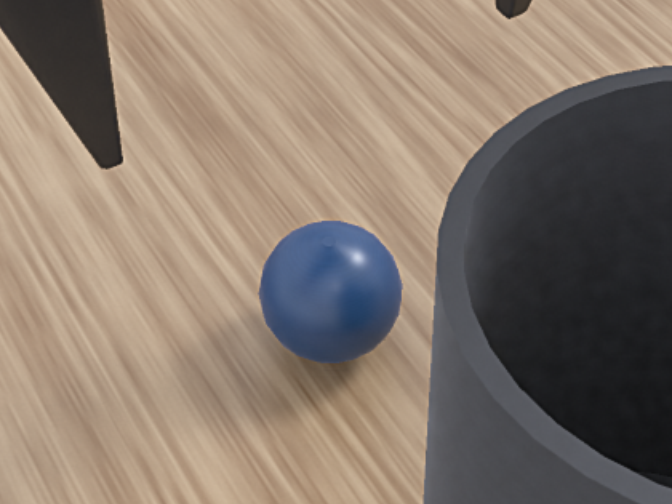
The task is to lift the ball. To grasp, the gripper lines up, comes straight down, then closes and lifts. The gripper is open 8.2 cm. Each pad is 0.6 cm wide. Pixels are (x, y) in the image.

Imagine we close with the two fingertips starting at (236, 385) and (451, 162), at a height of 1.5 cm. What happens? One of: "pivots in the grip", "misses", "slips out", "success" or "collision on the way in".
success
